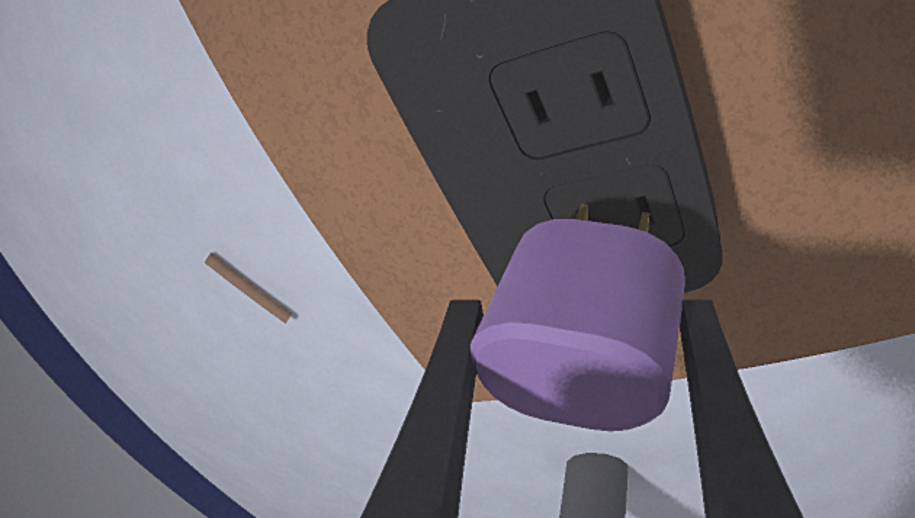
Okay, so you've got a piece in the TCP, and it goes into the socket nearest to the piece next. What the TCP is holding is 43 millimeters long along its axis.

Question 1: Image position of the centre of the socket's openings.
(615, 217)
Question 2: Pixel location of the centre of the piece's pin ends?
(615, 219)
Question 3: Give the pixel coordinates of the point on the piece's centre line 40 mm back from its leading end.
(569, 374)
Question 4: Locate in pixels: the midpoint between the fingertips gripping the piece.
(581, 309)
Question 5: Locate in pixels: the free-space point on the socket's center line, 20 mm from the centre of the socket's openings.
(609, 283)
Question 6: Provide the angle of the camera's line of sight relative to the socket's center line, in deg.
37.2 degrees
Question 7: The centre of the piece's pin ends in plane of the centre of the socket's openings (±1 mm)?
yes
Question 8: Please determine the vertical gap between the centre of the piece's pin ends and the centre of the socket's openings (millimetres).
1.0 mm
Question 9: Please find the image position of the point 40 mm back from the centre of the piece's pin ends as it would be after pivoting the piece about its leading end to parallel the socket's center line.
(600, 376)
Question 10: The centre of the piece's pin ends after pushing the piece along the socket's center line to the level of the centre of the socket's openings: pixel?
(615, 216)
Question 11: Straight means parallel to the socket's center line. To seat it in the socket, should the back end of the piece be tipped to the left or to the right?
right
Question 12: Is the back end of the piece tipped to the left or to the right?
left
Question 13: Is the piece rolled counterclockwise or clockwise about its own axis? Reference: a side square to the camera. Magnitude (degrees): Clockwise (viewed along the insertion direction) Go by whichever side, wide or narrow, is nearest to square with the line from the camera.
counterclockwise, 10.6 degrees
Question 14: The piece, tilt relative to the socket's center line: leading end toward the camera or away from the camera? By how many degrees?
toward, 0.7 degrees
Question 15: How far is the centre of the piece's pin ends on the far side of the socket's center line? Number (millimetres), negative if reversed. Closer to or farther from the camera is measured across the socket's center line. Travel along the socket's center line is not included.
-0.2
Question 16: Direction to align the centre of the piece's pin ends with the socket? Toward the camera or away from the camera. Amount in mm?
away, 0.2 mm
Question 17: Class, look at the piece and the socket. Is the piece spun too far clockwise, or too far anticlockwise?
clockwise
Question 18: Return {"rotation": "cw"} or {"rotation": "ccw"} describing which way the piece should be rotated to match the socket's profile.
{"rotation": "ccw"}
